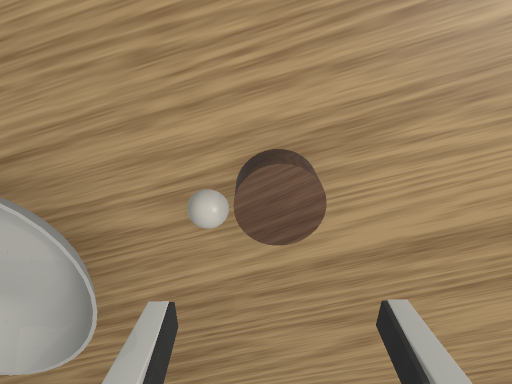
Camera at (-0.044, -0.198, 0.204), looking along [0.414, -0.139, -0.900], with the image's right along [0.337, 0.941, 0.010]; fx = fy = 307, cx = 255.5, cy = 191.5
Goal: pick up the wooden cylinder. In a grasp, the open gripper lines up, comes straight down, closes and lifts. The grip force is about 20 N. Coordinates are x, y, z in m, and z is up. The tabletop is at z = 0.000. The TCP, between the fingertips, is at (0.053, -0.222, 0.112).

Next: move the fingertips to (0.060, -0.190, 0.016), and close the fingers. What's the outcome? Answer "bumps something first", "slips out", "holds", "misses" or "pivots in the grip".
bumps something first

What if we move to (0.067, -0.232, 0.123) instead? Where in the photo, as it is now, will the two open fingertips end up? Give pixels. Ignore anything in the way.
(162, 365) and (368, 364)

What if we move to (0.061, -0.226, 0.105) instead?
(181, 314) and (367, 313)

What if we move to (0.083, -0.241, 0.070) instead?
(186, 299) and (327, 298)

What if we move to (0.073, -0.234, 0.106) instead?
(176, 338) and (355, 337)

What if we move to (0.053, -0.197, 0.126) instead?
(232, 327) and (462, 325)

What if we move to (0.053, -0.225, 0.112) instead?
(170, 315) and (371, 314)

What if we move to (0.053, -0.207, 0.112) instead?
(209, 304) and (414, 303)
